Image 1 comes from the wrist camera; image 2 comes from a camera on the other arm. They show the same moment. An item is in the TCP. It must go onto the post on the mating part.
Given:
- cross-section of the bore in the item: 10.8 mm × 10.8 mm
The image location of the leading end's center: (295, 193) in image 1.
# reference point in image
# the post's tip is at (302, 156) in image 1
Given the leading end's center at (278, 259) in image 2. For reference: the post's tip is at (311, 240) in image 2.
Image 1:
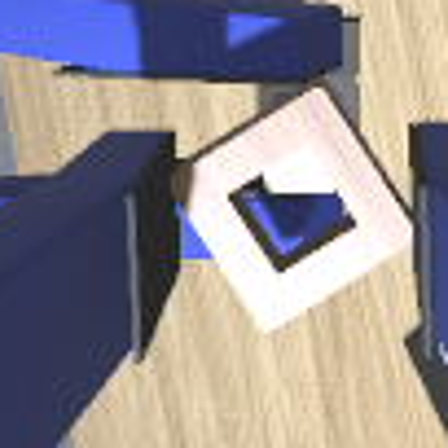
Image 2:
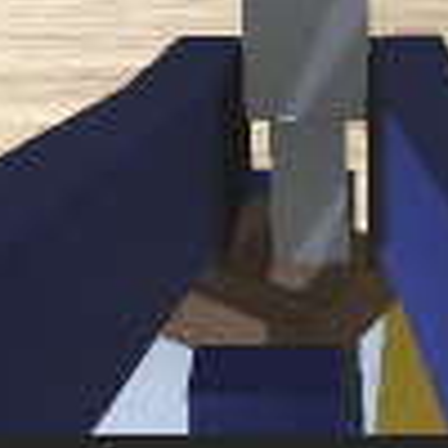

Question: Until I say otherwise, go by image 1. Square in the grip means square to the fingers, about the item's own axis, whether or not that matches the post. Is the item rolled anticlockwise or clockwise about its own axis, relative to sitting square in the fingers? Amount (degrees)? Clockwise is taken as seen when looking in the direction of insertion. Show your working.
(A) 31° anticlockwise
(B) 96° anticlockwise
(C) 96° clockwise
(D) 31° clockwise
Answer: Across its leading end, its midline runs from (221, 239) to (369, 146)
Square in the fingers, that would run from (206, 195) to (383, 190)
So it's rolled about 31° anticlockwise
Answer: A
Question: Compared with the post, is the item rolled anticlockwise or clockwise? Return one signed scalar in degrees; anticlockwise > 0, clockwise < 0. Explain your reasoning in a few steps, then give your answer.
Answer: Across its leading end, its midline runs from (221, 239) to (369, 146)
Matched to the post, that would run from (206, 191) to (383, 194)
So it's rolled about 33° anticlockwise
Answer: 33
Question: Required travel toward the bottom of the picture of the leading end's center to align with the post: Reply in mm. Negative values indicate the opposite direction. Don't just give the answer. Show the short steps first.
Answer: Leading end at (295, 193), post at (302, 156)
Gap along the axis ≈ 2.0 mm
Pushed straight on, it lands at (295, 189)
Its miss has a component of 32.5 px toward the bottom of the picture
Scale that way ≈ 8.29 px/mm
Offset = 32.5 / 8.29 = 3.9 mm
Answer: -3.9
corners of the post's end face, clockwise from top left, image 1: (266, 120), (339, 121), (338, 193), (265, 192)
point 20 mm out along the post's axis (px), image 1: (296, 195)
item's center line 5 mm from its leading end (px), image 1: (293, 203)
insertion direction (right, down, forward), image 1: [0.02, -0.11, 0.99]
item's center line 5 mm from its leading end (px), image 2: (279, 294)
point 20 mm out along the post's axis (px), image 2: (314, 376)
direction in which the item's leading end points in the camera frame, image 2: [0.00, -0.91, -0.41]
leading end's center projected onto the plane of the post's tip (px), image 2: (277, 244)
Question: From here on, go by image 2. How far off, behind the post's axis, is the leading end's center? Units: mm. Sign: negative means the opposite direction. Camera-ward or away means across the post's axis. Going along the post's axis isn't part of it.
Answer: -0.6
